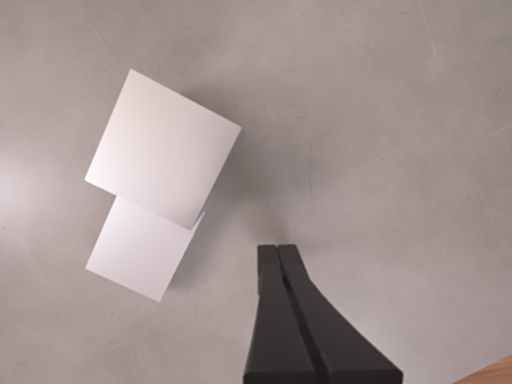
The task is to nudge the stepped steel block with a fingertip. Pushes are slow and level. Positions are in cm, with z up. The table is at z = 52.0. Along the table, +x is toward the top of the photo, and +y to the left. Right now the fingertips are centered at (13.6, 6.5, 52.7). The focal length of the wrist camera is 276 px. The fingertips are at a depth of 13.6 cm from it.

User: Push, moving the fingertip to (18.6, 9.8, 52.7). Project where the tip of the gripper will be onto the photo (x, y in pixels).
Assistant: (206, 149)

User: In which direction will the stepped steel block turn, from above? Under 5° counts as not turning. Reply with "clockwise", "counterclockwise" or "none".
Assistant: counterclockwise
